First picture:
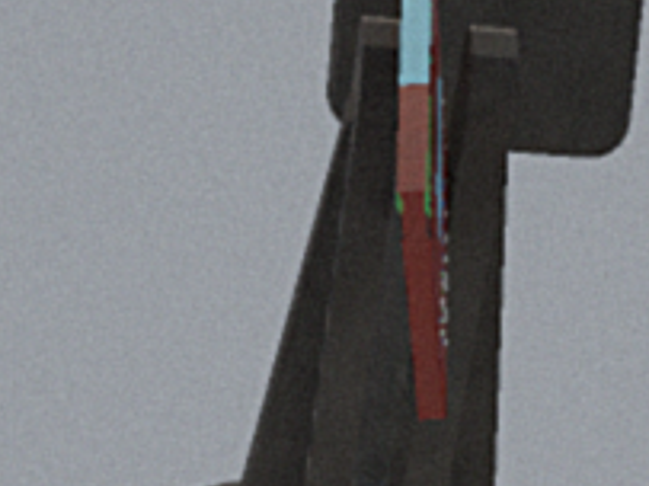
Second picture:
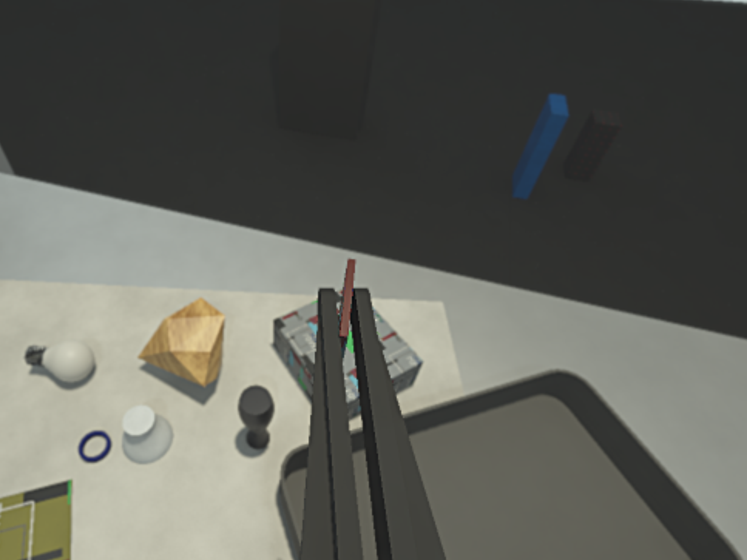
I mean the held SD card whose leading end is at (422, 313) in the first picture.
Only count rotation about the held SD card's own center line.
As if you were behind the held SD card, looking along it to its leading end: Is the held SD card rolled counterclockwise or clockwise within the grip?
clockwise

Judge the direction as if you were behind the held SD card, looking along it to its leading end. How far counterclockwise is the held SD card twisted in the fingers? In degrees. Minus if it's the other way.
-10

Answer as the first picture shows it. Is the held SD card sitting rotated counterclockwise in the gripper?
yes

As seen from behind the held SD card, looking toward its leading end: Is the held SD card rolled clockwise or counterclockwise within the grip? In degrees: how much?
clockwise, 10 degrees
